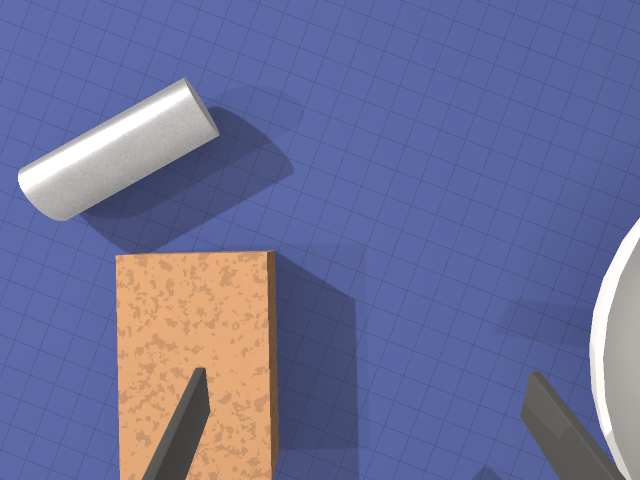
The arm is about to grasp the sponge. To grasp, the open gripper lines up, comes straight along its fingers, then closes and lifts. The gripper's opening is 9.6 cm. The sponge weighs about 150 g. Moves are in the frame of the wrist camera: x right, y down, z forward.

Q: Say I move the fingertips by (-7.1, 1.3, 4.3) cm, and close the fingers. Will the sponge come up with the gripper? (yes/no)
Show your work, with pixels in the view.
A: Open fingertips: (68, 379) and (297, 382)
Their height above the table: 3.3 cm
Way in: clear.
Between the pads: nothing. They close 0.2 cm short of it.
Answer: no

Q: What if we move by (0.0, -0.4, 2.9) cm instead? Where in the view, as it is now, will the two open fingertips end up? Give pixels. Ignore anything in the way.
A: (230, 349) and (483, 352)

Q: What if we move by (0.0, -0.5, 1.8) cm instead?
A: (223, 353) and (496, 357)

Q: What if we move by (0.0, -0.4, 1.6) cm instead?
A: (221, 358) and (499, 361)

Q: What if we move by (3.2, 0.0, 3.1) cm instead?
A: (313, 357) and (563, 360)

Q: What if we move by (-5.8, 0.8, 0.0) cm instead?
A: (18, 415) and (331, 419)

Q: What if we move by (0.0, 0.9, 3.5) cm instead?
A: (234, 376) and (476, 379)

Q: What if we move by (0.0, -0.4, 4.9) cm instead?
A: (241, 334) and (463, 337)
